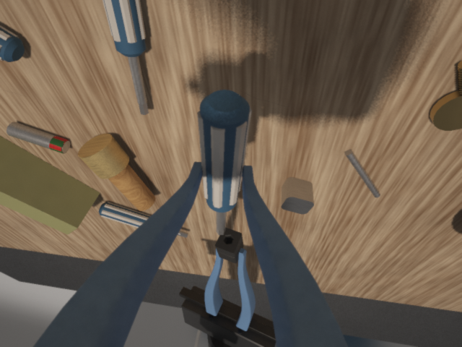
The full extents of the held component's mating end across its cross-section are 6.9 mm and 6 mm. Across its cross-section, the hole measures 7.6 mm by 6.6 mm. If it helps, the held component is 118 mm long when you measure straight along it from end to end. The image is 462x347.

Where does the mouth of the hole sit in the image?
[228, 239]

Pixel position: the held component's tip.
[220, 231]

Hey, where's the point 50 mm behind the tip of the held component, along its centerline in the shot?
[221, 197]

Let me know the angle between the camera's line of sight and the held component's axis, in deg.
22°

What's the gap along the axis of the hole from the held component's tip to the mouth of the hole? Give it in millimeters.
9.9 mm

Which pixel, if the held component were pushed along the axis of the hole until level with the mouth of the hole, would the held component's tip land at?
[222, 236]

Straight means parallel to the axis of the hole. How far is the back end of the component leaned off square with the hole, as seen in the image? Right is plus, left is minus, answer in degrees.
7°

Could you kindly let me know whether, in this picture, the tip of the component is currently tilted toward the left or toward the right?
The tip is tilted toward the left.

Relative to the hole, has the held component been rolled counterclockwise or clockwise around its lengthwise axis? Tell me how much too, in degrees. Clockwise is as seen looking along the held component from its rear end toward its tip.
Unclear from this view: probably between 13° clockwise and 15° counterclockwise. A closer look or another angle would help.

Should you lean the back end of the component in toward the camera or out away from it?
away

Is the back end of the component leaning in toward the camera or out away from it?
toward

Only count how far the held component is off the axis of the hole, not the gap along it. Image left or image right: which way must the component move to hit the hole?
Image right

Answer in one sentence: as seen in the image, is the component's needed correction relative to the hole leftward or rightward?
Its needed correction is rightward.

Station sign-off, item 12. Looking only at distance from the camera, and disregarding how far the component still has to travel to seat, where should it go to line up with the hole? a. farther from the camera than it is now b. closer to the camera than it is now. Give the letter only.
b
